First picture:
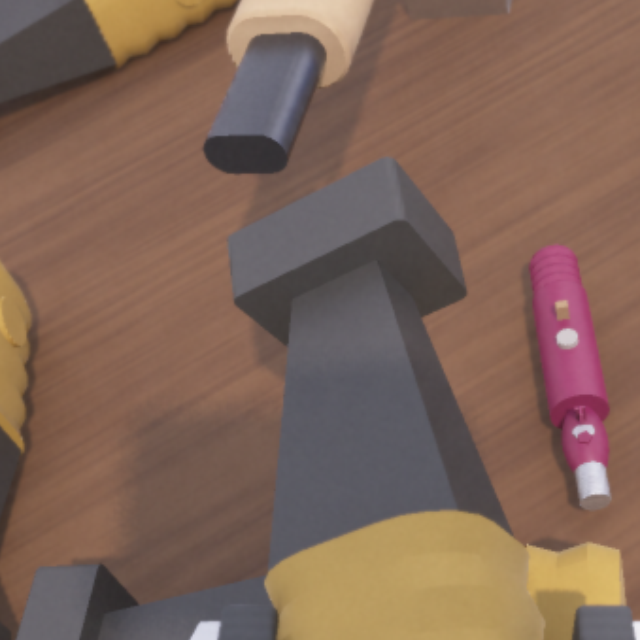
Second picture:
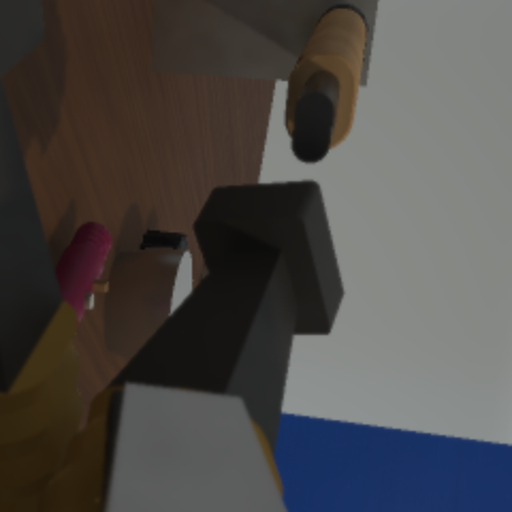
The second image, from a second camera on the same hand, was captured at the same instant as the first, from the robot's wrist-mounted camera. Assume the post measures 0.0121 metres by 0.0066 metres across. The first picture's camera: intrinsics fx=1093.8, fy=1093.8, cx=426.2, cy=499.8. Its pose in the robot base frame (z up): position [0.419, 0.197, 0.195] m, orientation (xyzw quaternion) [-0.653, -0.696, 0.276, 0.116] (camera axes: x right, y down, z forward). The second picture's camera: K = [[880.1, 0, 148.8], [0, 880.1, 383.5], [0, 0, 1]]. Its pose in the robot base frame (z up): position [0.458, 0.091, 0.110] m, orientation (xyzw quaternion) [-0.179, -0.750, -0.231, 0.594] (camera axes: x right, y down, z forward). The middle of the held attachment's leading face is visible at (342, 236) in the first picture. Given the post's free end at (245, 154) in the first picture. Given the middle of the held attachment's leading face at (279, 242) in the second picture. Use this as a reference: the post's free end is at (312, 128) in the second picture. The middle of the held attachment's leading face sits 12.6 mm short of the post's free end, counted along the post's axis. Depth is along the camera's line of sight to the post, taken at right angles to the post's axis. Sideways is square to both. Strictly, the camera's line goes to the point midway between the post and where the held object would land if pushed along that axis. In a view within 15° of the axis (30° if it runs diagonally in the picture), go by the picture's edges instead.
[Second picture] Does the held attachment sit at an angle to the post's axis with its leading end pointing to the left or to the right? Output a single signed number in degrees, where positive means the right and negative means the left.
4

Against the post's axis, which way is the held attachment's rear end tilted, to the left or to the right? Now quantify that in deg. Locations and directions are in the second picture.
4 degrees left
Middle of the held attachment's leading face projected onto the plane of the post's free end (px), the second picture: (286, 219)
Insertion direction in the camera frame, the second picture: [0.23, -0.47, 0.85]
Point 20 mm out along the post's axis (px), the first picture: (200, 263)
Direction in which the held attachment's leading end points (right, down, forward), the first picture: [-0.17, -0.88, 0.44]

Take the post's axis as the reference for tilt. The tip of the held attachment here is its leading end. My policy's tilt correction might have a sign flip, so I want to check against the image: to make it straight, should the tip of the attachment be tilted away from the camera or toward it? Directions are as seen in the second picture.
The tip should be tilted away from the camera.

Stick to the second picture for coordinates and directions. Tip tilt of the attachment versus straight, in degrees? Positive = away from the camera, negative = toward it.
-21°

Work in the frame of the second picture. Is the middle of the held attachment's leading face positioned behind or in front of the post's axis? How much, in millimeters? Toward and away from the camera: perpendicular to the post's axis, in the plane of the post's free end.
16.8 mm behind
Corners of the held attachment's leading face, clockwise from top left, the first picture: (222, 236), (390, 151), (457, 235), (302, 307)
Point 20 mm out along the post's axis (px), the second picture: (302, 157)
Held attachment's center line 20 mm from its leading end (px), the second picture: (244, 321)
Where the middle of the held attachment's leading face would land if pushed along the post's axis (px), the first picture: (365, 168)

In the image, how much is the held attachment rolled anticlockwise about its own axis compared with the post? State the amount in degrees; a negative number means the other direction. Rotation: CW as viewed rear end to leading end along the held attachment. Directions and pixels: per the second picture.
15
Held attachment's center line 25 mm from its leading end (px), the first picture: (370, 401)

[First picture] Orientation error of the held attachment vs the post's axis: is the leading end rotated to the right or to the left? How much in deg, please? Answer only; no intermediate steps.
21 degrees left

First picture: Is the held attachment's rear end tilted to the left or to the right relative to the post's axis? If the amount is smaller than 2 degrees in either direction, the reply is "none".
Right
